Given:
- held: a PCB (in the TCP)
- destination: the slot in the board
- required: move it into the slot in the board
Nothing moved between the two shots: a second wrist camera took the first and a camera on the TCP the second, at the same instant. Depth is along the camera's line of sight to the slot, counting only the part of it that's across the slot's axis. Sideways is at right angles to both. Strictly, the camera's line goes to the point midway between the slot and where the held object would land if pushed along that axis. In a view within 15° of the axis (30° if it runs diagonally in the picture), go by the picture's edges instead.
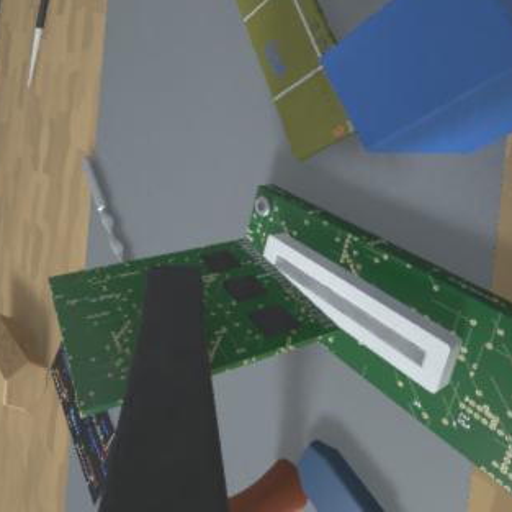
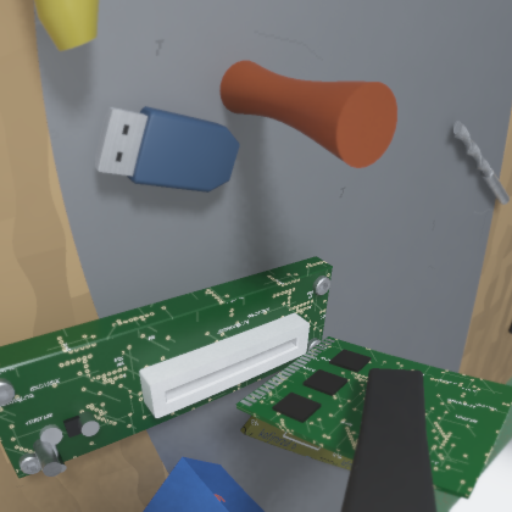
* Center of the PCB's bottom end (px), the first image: (286, 278)
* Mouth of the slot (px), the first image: (337, 301)
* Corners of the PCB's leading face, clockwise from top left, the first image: (245, 238), (341, 327), (340, 332), (245, 242)
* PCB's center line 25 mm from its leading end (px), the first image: (211, 297)
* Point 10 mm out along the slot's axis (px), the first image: (316, 308)
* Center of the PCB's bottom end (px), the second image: (286, 368)
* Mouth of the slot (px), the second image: (237, 368)
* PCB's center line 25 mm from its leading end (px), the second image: (357, 394)
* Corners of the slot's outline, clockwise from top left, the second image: (166, 392), (298, 338), (297, 347), (167, 401)
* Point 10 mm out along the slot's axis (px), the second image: (257, 387)
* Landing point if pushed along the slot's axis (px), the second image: (271, 355)
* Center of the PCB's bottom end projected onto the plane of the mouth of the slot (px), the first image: (301, 274)
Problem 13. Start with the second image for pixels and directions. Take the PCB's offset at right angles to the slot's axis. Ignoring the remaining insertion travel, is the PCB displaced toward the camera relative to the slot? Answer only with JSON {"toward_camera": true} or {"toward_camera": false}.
{"toward_camera": false}
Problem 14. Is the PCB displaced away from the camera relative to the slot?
Yes
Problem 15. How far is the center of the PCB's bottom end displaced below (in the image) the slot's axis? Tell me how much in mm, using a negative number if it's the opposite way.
-10.1
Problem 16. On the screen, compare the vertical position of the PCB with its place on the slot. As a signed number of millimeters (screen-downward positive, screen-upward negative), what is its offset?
-10.1 mm
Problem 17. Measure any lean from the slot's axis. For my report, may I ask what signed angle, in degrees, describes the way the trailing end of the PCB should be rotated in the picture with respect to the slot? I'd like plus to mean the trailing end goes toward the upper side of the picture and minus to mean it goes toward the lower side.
-16°
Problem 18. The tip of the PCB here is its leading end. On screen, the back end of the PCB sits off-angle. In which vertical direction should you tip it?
Down
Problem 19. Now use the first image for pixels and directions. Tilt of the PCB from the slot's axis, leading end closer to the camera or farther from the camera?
Closer
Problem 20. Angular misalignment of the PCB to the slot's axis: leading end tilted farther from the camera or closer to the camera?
Closer
